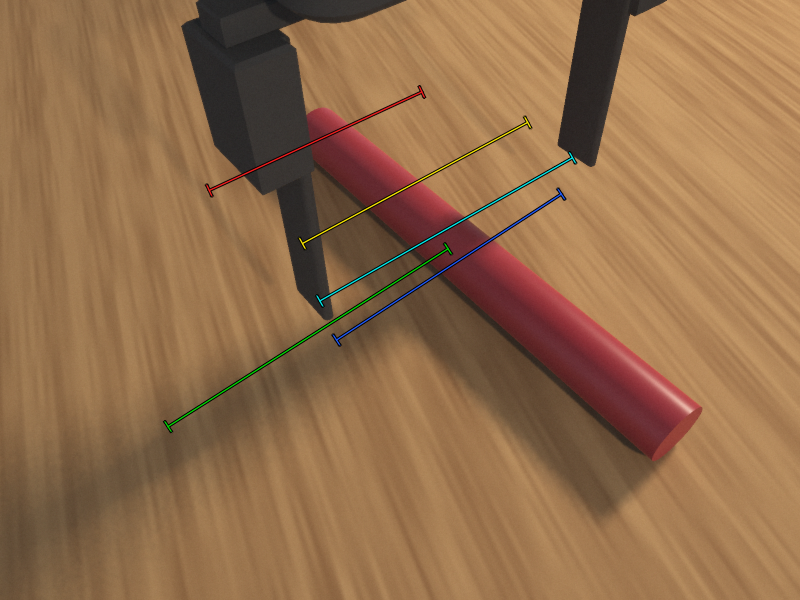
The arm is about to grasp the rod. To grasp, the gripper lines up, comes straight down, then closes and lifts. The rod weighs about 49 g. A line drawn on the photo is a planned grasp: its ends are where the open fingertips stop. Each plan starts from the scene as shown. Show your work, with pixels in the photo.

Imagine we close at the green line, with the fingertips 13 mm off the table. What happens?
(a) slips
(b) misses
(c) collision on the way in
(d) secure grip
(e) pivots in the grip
Open fingertips: (168, 426) and (448, 248)
Way in: a finger hits the rod at (467, 242).
Answer: c

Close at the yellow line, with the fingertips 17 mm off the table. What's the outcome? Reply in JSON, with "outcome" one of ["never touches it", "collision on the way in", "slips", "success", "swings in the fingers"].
Open fingertips: (302, 243) and (527, 122)
Way in: clear.
The fingers overlap it by 3 mm from their tips.
They meet a corner or a slope.
That's too steep for friction to hold.
Answer: {"outcome": "slips"}

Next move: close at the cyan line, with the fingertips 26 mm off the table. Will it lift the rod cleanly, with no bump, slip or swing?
Open fingertips: (319, 300) and (572, 157)
Way in: clear.
Between the pads: nothing. They close 7 mm short of it.
Answer: No
